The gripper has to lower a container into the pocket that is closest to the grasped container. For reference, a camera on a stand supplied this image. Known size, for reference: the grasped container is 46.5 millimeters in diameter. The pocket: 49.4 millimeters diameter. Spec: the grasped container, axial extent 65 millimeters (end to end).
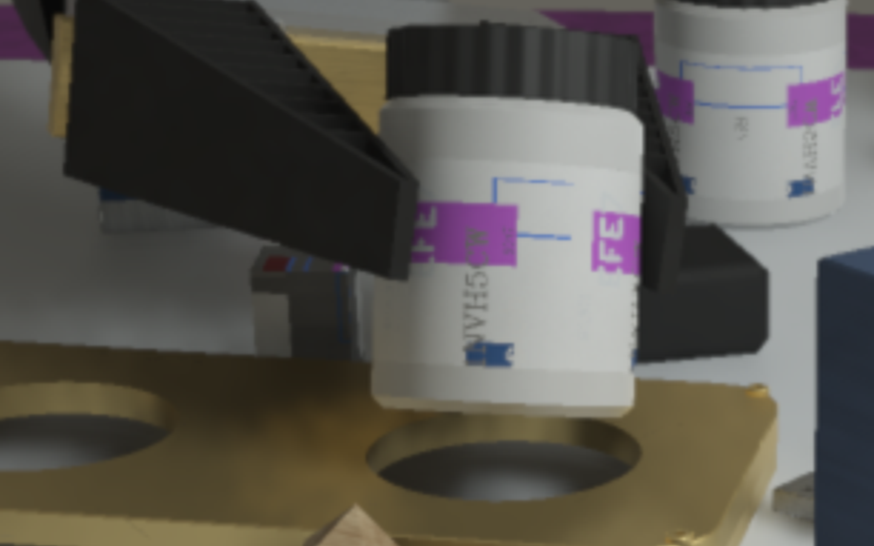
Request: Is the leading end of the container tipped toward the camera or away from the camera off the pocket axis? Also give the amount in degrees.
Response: toward, 17°

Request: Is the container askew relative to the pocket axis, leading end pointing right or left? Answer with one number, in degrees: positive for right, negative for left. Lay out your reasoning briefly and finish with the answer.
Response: Leading end at (502, 411)
50 mm back along its center line: (510, 126)
If it were straight, that would be at (492, 134)
The difference has a component of 18.8 px right
At about 5.78 px/mm, that's 18.8 / 5.78 = 3.3 mm
Its top leans asin(3.3 / 50) = 4° that way, so its leading end points left
Answer: -4

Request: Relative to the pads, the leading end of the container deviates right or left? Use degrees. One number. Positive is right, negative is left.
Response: 0

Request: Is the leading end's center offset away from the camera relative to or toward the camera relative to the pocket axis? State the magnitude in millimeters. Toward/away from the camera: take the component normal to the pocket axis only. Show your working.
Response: Leading end at (502, 411), pocket at (504, 453)
Gap along the axis ≈ 7.9 mm
Pushed straight in, it lands at (503, 453)
Its miss has a component of 0.0 px toward the camera
Scale that way ≈ 1.86 px/mm
Offset = 0.0 / 1.86 = 0.0 mm
Answer: 0.0 mm
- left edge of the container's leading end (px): (382, 406)
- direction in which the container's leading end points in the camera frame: [-0.05, 0.99, 0.13]
